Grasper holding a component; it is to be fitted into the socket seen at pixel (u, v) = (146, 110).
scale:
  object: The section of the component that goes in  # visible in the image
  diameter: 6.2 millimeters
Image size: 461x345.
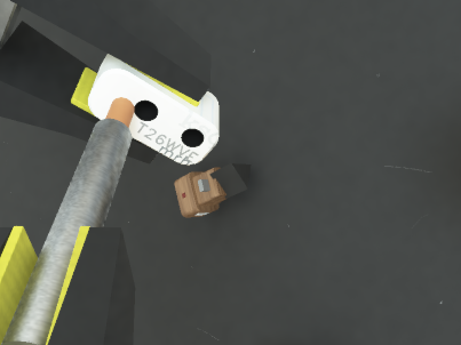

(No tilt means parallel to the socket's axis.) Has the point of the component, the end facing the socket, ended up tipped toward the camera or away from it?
Toward the camera
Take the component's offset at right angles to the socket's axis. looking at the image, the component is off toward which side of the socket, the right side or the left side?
the left side
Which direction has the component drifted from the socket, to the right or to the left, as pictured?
It has drifted to the left.
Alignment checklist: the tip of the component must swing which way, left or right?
left
